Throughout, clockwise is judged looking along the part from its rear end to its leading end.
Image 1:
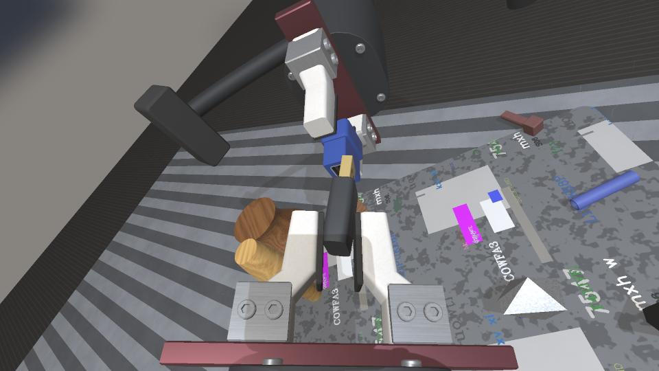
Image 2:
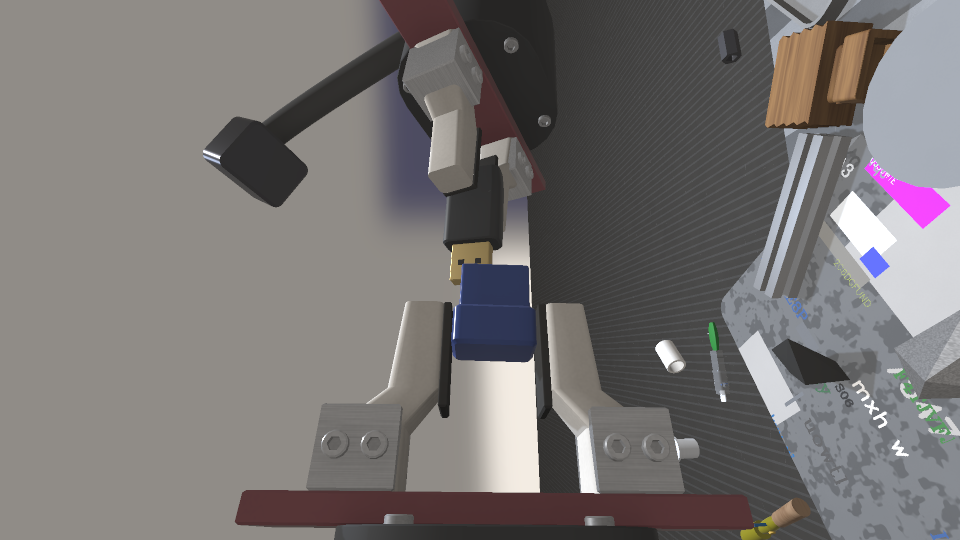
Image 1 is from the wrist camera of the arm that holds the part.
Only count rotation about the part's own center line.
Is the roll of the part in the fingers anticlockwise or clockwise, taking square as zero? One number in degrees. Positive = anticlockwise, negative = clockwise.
11

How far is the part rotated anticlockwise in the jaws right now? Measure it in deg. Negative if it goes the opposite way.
11

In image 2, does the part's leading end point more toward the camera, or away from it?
Toward
